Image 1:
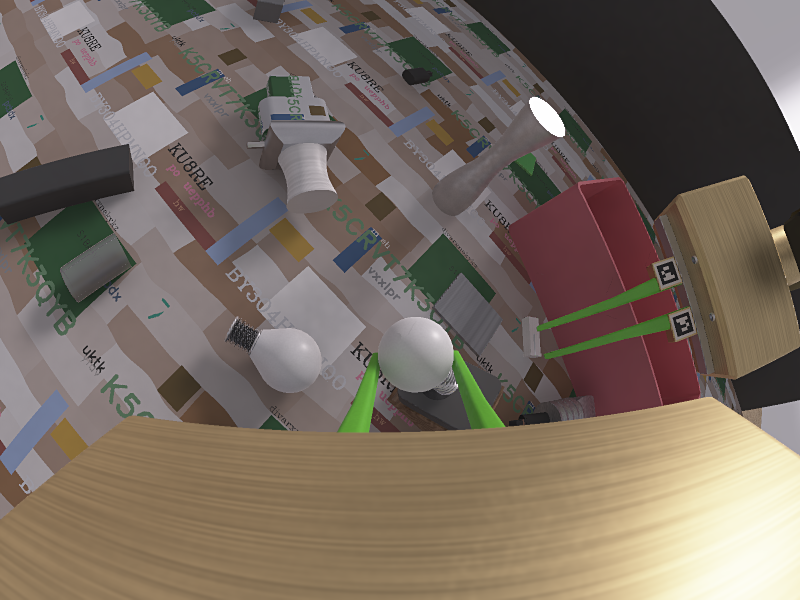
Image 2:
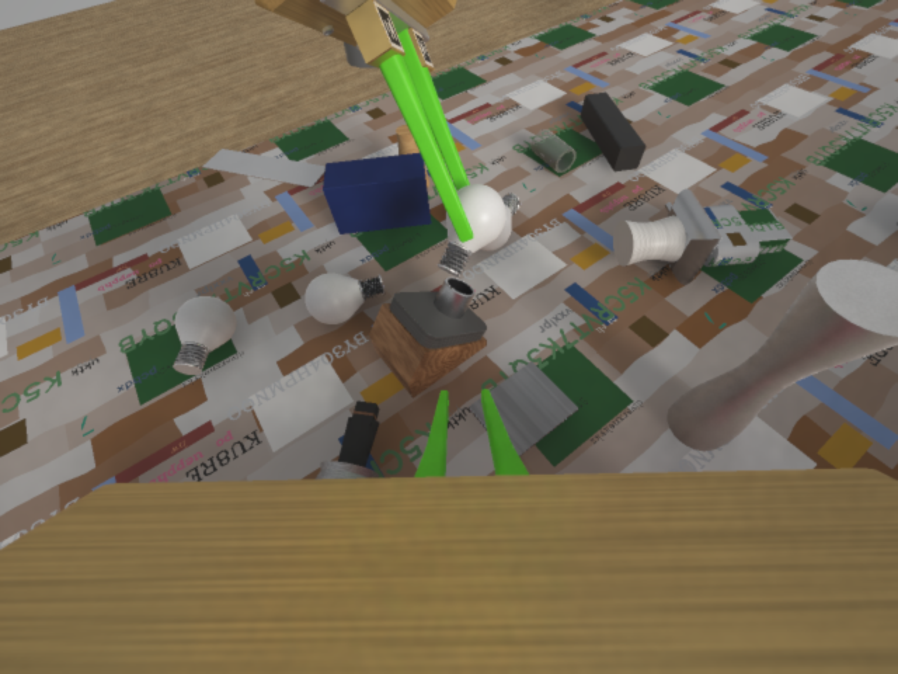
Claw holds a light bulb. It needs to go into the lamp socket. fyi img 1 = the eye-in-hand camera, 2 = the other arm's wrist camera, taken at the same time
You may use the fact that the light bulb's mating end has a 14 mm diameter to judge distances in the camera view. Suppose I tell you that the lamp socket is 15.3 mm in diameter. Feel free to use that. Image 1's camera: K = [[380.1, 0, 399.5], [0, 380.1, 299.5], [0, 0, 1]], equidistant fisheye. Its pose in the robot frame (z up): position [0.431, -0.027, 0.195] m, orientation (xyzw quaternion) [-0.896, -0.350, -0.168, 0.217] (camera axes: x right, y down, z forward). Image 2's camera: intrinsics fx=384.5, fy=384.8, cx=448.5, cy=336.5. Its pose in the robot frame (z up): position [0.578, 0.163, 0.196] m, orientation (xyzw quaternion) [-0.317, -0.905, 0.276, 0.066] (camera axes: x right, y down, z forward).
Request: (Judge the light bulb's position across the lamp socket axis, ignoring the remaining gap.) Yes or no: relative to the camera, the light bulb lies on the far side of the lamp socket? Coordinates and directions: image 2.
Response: No
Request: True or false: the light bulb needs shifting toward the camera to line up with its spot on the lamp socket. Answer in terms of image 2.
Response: False
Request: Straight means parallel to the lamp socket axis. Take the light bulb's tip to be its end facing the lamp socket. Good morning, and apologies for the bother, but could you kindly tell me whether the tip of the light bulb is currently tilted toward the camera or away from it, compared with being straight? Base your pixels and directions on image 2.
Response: Toward
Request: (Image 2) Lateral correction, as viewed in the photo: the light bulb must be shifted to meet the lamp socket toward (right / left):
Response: Right
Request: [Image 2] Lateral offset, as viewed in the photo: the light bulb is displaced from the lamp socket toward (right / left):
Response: Left
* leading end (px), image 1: [448, 382]
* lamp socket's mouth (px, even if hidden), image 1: [438, 371]
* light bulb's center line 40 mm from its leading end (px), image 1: [406, 346]
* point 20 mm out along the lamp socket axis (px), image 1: [439, 350]
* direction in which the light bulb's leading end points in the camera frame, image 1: [0.51, 0.52, 0.69]
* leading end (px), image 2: [448, 271]
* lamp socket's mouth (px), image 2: [460, 286]
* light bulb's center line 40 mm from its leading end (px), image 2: [482, 202]
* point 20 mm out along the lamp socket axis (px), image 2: [477, 254]
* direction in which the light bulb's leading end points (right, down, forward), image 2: [-0.44, 0.89, 0.04]
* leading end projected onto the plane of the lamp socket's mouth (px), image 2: [443, 280]
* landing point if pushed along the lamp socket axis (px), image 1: [447, 387]
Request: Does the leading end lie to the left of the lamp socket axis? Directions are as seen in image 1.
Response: no
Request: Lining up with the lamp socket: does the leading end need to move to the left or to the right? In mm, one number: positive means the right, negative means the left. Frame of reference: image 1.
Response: -5.2
